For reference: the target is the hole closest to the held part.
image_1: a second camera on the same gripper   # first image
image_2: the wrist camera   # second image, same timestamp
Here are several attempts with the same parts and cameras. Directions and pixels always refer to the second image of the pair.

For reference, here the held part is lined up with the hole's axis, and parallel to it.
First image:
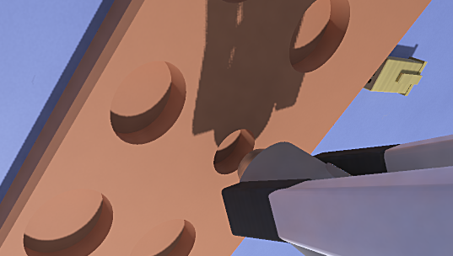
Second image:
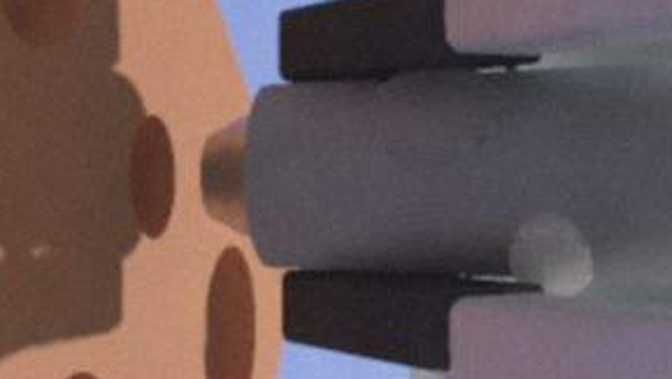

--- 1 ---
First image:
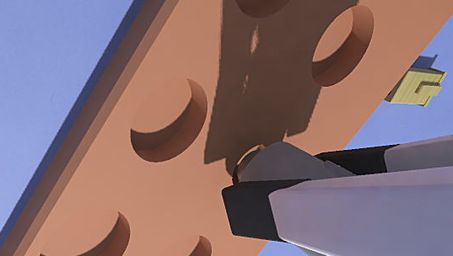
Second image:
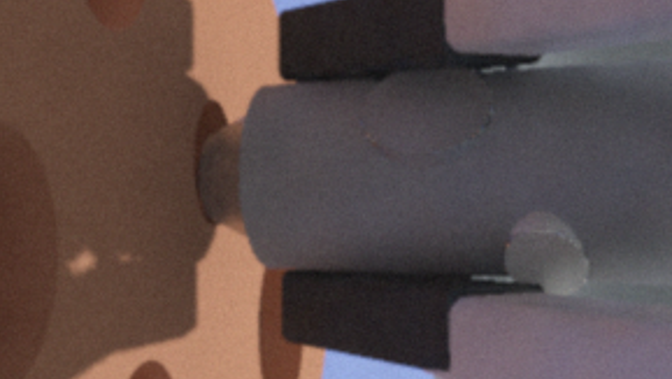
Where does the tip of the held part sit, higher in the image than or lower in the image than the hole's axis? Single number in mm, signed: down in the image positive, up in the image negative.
1.7
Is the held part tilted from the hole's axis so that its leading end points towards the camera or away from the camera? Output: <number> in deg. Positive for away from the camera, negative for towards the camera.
2
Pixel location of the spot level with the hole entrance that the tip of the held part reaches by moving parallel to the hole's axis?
[210, 177]

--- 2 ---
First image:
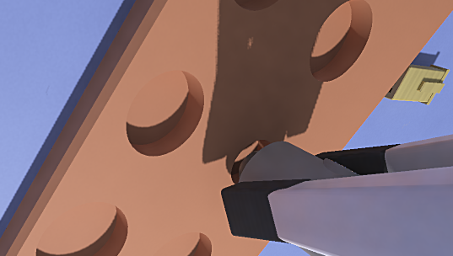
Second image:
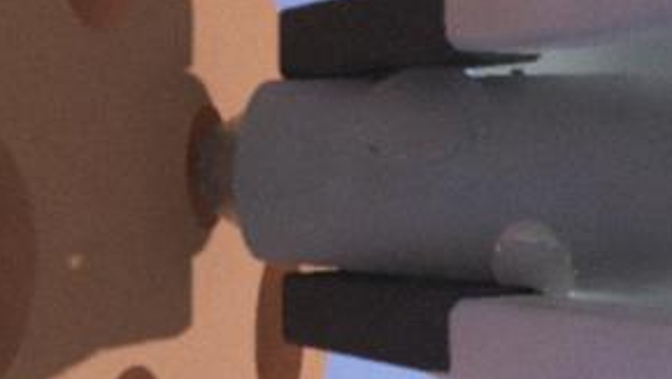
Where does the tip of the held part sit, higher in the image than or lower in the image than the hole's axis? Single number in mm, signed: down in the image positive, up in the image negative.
0.3
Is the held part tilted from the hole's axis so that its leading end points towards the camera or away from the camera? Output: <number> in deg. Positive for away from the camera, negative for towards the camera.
4
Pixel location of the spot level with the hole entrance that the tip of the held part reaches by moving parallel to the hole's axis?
[210, 169]

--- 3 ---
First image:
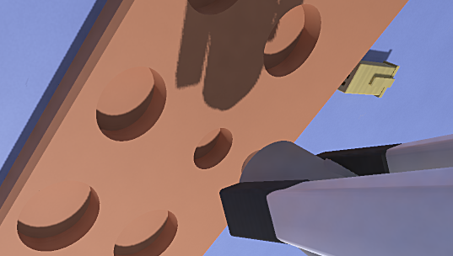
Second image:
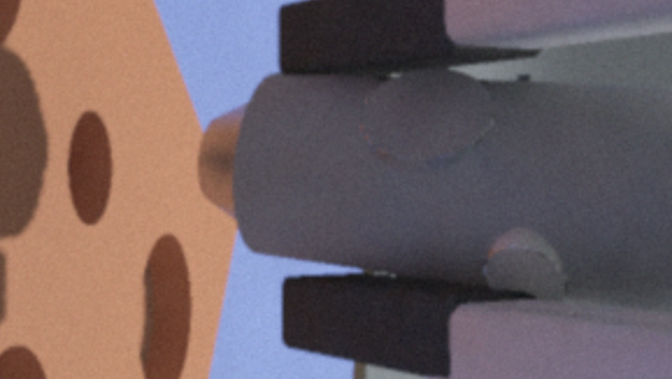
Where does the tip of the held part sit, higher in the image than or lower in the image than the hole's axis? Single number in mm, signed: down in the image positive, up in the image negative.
-1.2
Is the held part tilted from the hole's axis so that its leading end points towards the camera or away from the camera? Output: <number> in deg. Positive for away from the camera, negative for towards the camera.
7
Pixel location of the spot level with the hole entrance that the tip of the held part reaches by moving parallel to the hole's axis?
[78, 159]
